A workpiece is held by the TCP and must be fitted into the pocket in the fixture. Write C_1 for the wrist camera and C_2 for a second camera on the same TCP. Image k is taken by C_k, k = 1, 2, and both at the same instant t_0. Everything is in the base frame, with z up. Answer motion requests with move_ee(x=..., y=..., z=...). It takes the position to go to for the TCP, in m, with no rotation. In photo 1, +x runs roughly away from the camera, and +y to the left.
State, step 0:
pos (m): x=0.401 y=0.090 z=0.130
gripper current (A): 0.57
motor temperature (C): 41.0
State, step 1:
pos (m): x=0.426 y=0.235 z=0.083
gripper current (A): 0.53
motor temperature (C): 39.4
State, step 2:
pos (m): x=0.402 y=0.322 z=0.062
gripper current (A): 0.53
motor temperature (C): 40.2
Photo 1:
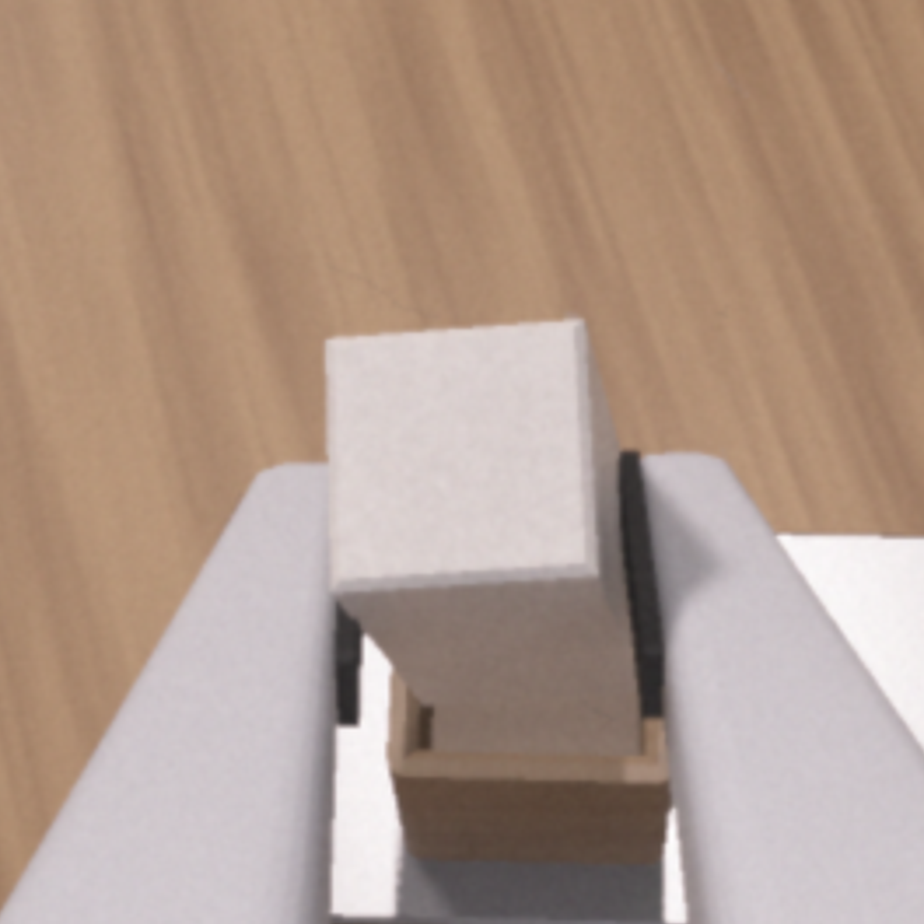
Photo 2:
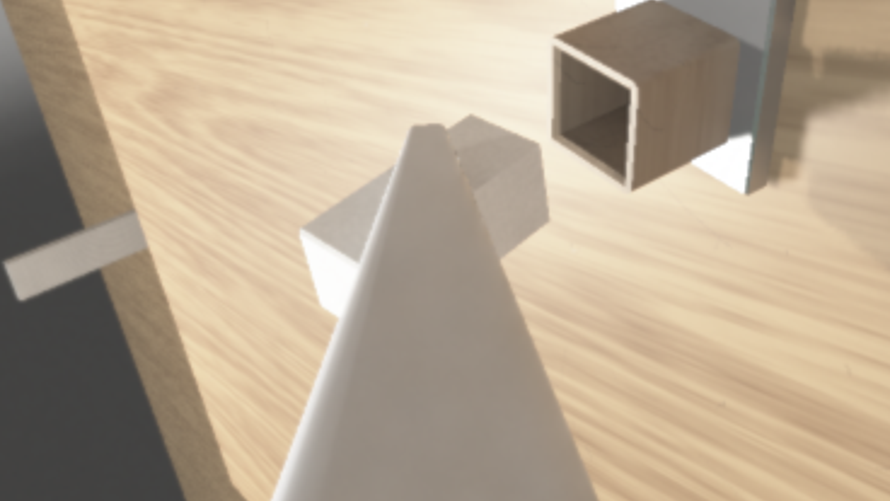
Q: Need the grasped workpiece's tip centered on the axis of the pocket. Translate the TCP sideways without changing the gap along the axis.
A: move_ee(x=0.405, y=0.322, z=0.062)

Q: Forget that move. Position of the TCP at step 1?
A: x=0.426 y=0.235 z=0.083

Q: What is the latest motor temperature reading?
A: 40.2 C
